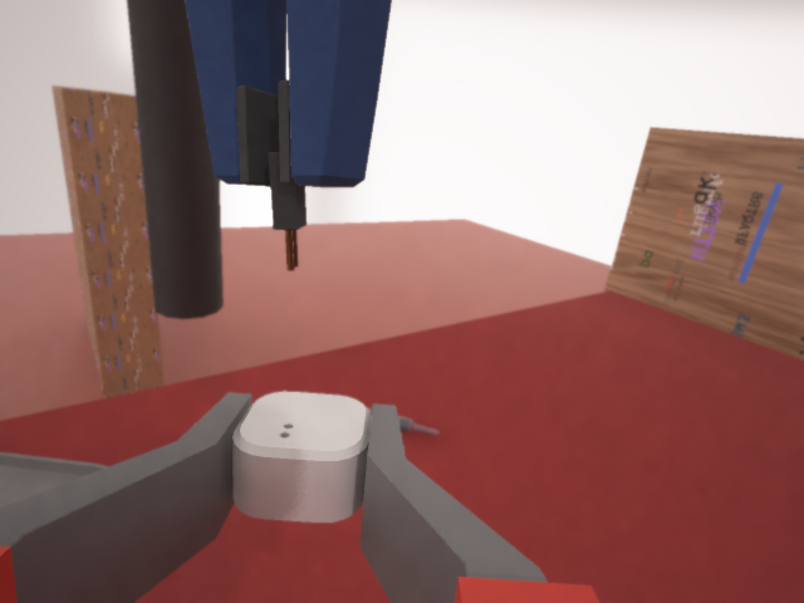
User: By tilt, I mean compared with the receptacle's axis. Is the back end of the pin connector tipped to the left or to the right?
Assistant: left
